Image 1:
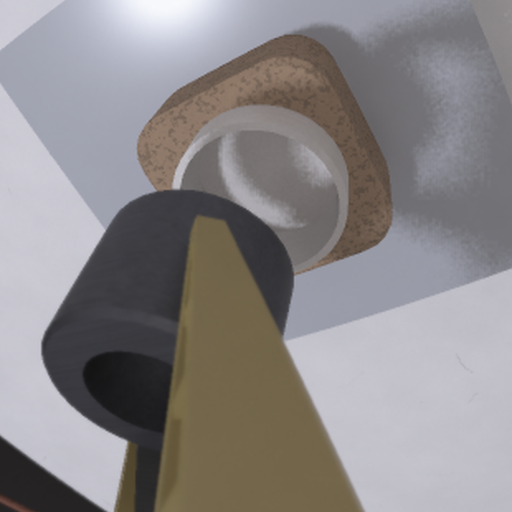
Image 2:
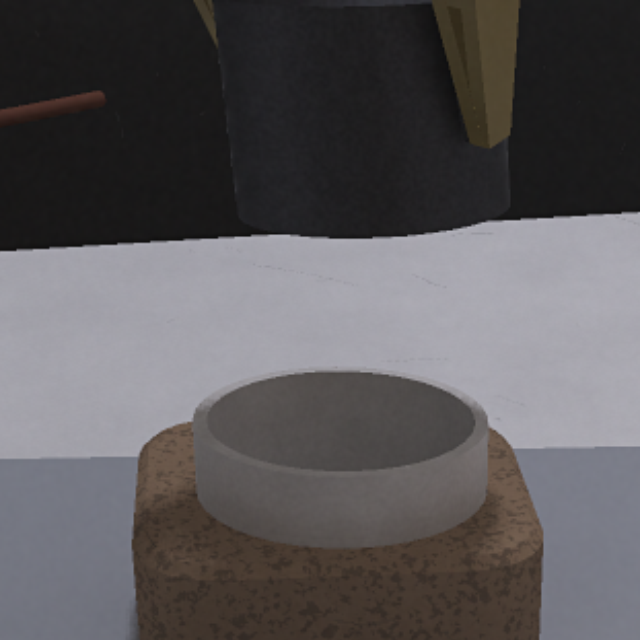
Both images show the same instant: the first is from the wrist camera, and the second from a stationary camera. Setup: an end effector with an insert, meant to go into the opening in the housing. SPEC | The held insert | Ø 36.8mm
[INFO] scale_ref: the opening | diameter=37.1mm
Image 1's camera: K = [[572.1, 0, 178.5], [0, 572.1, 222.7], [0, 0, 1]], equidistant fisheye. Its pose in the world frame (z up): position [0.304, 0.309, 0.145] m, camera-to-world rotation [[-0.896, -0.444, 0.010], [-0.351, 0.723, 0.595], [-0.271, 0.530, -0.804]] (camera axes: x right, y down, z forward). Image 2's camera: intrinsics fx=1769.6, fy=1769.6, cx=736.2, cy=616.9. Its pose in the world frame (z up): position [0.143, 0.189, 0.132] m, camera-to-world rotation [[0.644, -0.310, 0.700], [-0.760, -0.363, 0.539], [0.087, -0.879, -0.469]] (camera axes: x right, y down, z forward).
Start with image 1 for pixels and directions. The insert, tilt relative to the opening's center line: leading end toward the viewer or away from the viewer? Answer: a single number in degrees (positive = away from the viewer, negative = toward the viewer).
-5
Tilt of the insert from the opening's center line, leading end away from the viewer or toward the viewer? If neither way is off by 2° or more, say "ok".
Toward
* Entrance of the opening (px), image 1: (258, 205)
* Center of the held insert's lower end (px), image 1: (196, 270)
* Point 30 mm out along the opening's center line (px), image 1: (232, 286)
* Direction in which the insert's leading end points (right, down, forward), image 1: [0.28, -0.60, 0.74]
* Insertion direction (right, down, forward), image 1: [0.27, -0.53, 0.80]
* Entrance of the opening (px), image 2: (342, 418)
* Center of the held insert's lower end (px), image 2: (375, 206)
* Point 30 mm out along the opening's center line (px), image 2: (339, 208)
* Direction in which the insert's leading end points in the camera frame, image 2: [0.00, 0.90, 0.43]
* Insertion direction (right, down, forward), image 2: [-0.09, 0.88, 0.47]
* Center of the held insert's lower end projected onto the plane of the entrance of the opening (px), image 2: (377, 404)
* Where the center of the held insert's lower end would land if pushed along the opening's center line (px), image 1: (227, 195)
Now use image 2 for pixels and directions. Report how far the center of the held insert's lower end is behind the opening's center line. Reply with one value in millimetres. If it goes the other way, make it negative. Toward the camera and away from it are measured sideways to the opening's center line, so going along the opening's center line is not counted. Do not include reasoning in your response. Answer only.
+5.5
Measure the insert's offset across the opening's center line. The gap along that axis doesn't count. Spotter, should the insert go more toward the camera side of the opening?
Yes
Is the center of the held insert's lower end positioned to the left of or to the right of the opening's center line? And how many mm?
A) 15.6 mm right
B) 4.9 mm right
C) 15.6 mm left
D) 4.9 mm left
B
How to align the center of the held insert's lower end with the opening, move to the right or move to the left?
Left
